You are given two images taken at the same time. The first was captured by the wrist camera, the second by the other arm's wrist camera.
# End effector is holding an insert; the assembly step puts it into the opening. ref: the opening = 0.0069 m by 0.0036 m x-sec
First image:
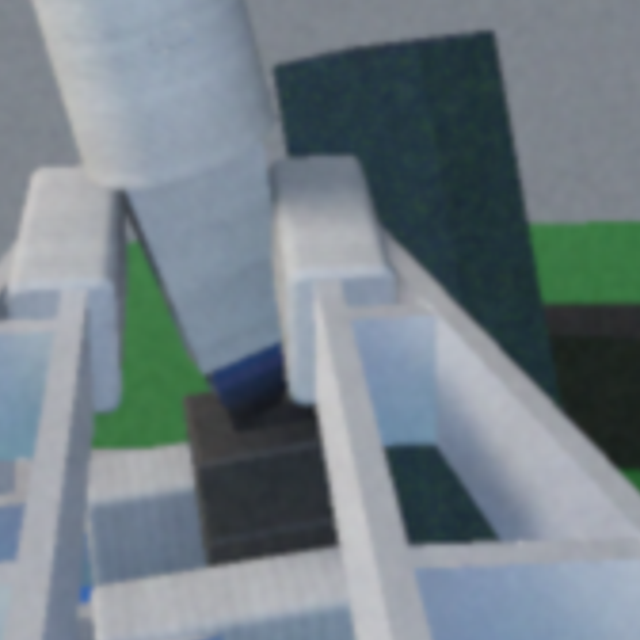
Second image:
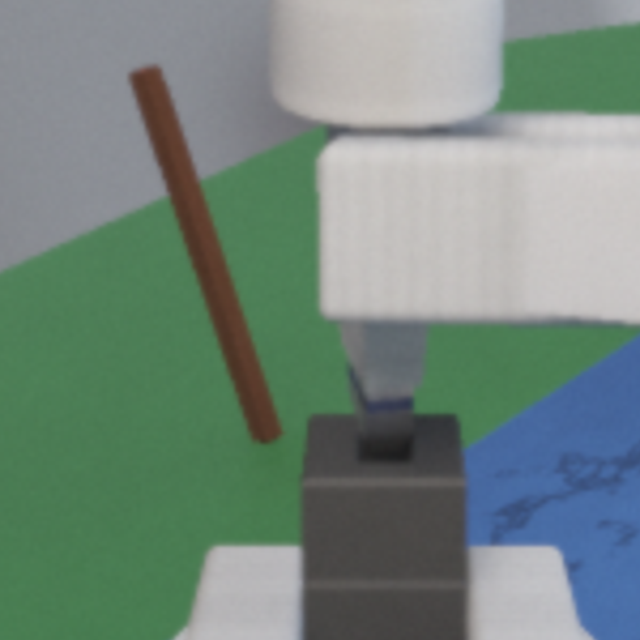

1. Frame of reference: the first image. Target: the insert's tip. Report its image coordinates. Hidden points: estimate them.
(257, 407)
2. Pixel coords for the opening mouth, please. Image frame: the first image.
(272, 412)
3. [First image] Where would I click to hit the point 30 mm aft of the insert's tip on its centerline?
(167, 97)
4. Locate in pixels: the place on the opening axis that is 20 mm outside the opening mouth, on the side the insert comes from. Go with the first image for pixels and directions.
(247, 201)
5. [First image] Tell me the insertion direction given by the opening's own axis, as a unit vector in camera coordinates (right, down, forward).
[0.12, 0.96, 0.24]
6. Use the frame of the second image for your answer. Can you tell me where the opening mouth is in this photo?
(383, 444)
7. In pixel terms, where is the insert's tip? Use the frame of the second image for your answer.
(379, 441)
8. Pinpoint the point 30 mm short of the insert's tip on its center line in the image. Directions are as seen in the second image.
(384, 28)
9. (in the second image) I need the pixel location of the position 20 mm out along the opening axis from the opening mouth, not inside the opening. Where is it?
(383, 169)
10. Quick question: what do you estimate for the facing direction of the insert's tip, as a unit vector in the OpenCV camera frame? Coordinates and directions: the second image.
[-0.01, 0.92, 0.39]
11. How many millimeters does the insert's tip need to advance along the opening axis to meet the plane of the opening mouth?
0.6 mm
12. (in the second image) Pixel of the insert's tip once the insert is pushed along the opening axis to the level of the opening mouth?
(379, 449)
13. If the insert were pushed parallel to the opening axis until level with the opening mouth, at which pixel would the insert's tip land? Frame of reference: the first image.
(258, 413)
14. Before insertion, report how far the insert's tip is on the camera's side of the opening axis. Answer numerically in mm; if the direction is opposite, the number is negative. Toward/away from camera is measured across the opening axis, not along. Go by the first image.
-0.2
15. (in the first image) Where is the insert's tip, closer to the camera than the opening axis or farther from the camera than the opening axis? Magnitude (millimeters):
farther, 0.2 mm
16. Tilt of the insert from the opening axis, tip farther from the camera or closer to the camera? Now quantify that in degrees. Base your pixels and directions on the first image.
farther, 1.4°
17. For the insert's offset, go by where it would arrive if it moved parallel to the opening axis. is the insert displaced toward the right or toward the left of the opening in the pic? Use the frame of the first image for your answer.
toward the left
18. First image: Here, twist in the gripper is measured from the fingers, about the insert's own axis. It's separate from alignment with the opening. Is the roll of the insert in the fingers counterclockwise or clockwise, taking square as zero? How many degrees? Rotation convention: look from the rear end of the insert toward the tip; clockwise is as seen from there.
counterclockwise, 19.2°
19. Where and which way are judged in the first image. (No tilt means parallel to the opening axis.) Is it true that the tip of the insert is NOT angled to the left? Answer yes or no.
yes
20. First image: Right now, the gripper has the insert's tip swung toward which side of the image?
Right
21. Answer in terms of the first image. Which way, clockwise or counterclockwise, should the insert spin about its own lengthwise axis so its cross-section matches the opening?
clockwise
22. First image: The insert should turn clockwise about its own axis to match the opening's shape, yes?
yes
